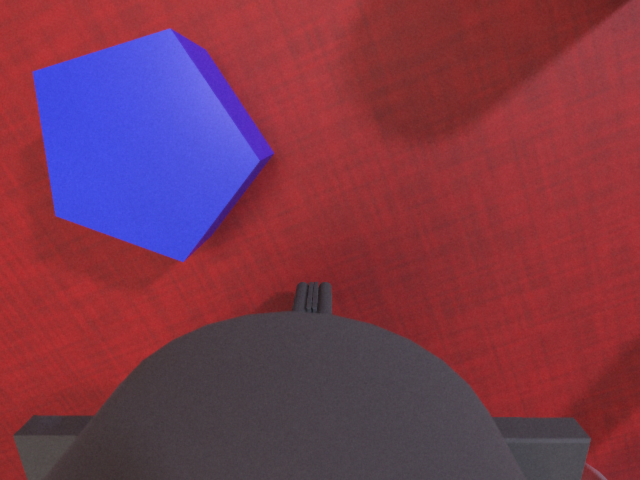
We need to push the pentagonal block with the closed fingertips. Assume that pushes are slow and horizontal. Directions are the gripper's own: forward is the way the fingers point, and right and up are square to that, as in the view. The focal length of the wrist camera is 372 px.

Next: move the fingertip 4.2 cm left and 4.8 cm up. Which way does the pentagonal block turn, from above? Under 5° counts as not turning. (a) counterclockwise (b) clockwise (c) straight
c

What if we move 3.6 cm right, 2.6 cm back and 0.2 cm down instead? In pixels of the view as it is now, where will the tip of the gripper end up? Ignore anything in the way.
(420, 335)

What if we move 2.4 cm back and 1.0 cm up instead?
(310, 303)
